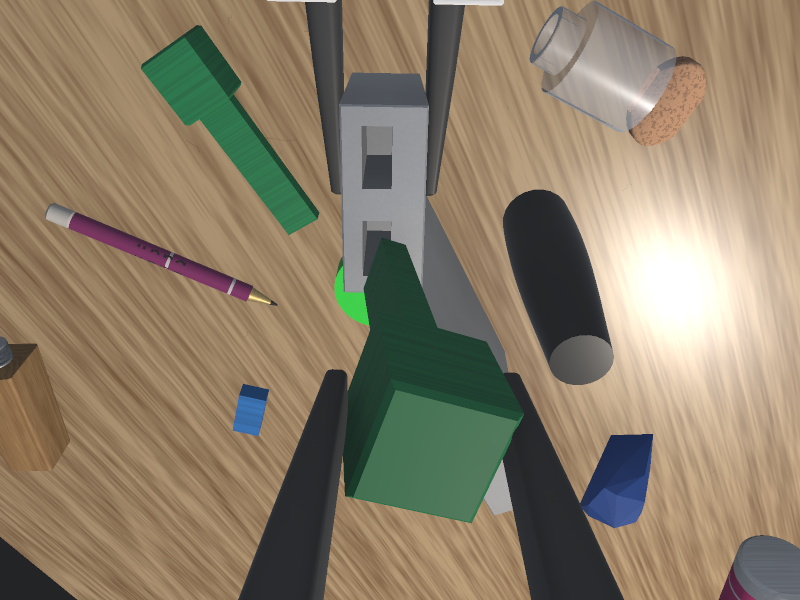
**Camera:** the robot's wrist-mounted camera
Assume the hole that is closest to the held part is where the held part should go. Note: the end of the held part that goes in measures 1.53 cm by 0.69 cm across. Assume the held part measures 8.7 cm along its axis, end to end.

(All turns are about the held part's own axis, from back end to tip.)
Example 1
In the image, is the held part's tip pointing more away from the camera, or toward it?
Away
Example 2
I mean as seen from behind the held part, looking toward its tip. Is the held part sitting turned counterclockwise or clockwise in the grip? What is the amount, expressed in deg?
Clockwise, 19°
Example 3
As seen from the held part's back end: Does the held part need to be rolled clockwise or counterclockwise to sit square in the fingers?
Counterclockwise
